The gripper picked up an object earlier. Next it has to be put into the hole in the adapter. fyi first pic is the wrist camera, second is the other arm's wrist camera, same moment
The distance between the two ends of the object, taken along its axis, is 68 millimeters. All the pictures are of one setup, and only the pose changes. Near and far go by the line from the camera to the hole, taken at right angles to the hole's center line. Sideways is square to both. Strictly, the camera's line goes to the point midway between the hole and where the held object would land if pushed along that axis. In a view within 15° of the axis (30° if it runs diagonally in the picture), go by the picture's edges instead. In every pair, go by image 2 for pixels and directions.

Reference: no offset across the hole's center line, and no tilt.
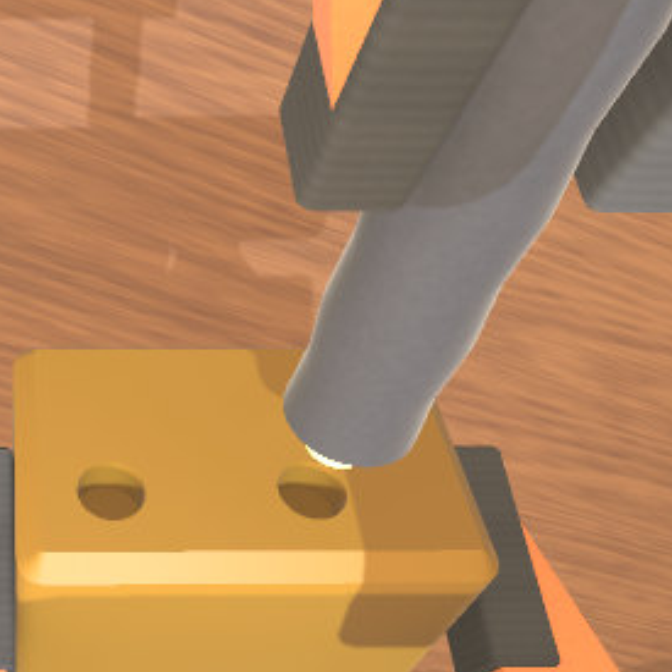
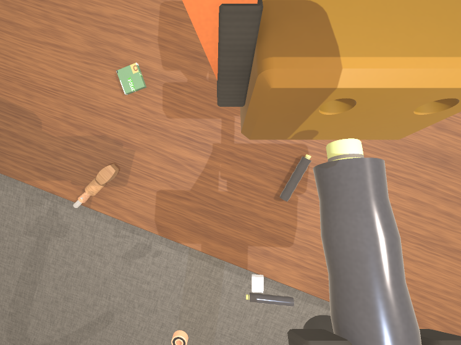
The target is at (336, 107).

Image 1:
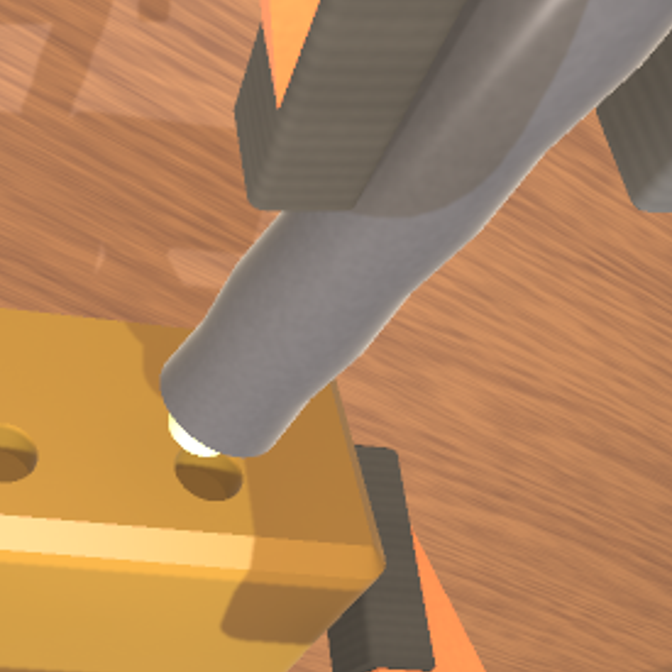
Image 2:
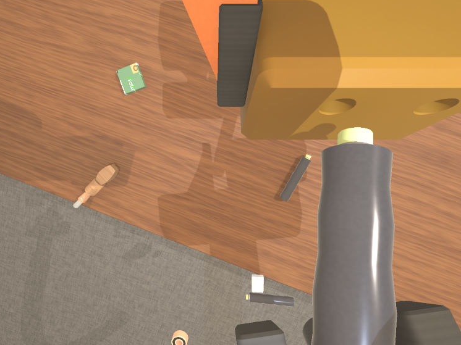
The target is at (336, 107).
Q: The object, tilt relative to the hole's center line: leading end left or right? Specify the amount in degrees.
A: 9° right

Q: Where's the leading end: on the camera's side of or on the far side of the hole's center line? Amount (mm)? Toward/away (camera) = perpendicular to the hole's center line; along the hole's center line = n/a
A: 2 mm to the far side

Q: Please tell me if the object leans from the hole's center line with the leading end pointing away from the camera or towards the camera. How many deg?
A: 6° away

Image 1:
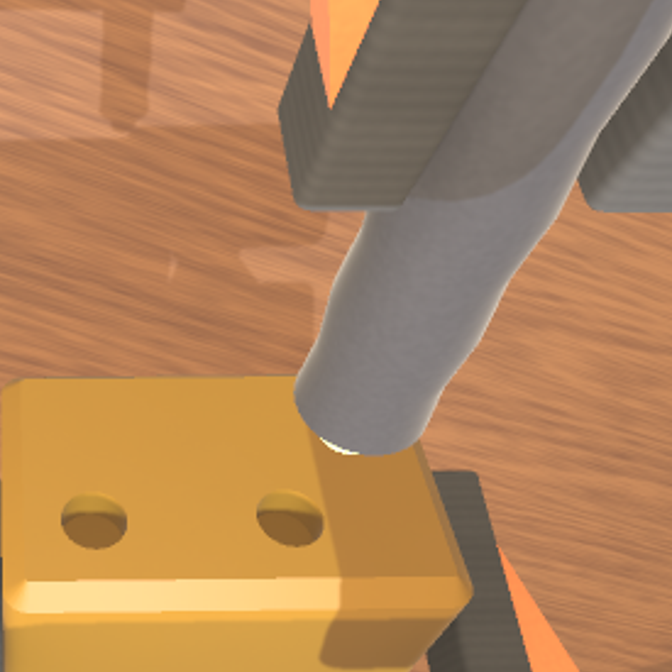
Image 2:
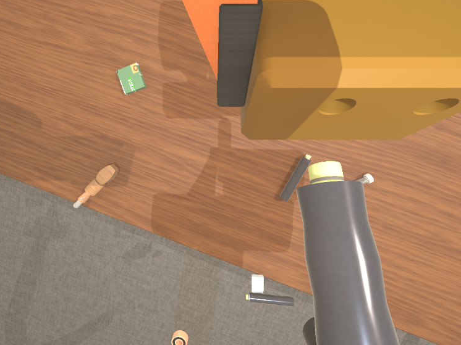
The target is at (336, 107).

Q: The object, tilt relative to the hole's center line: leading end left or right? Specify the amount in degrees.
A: 2° left

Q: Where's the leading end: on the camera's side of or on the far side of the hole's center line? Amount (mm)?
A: 1 mm to the far side

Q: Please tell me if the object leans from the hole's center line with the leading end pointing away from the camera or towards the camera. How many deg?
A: 2° away

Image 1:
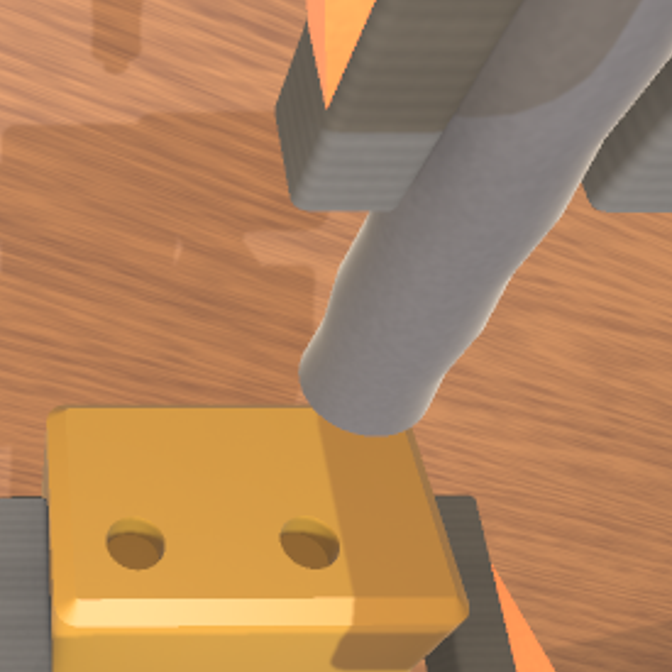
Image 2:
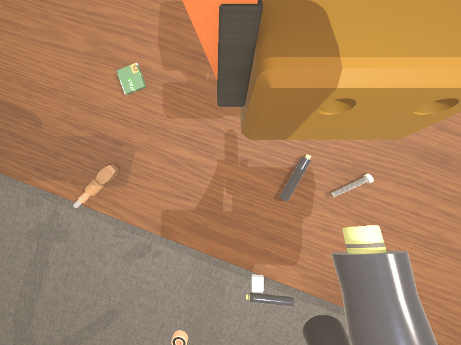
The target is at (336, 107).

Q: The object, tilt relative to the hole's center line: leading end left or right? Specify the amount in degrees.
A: 5° left

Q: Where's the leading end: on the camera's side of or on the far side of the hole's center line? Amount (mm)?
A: 4 mm to the far side

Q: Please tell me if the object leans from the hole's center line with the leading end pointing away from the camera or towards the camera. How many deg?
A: 2° away

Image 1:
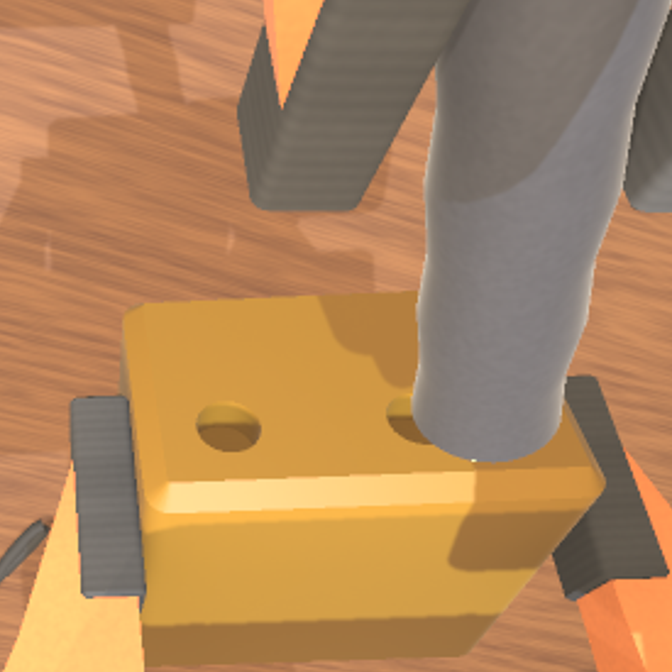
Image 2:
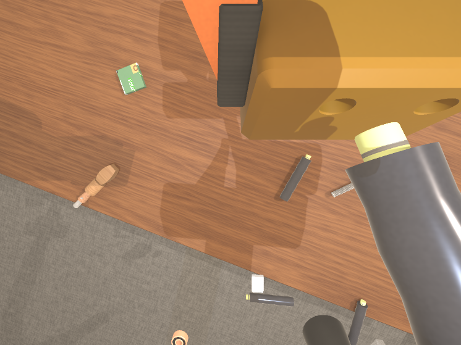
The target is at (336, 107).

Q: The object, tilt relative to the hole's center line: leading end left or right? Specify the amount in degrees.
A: 11° left

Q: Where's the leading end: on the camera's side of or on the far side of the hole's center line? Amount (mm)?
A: 8 mm to the camera's side

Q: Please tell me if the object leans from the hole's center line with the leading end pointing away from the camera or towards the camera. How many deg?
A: 8° towards
